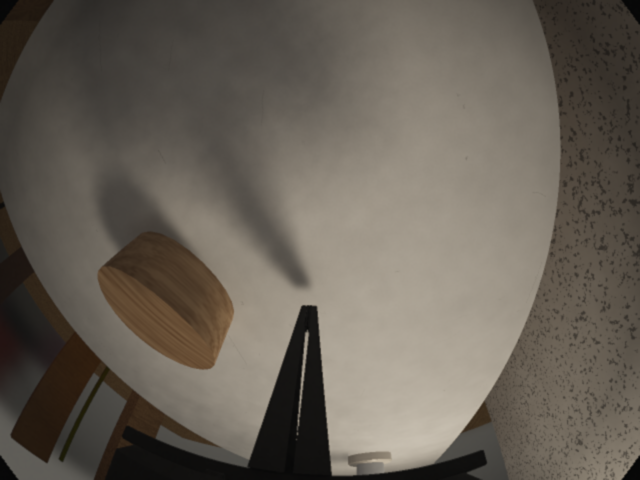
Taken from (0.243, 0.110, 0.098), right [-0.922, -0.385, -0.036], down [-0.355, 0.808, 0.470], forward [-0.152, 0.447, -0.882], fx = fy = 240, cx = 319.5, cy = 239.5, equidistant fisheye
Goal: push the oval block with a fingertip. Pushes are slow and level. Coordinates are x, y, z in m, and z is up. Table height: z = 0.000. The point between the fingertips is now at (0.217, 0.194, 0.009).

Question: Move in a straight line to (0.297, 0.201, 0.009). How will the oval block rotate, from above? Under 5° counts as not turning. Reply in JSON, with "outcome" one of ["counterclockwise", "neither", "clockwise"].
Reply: {"outcome": "counterclockwise"}

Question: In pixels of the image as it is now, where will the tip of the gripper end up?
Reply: (167, 261)

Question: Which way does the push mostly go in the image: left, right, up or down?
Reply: left

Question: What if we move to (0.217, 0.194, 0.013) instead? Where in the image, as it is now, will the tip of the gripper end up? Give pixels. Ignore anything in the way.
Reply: (309, 313)

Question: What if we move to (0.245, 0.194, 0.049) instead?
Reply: (235, 354)
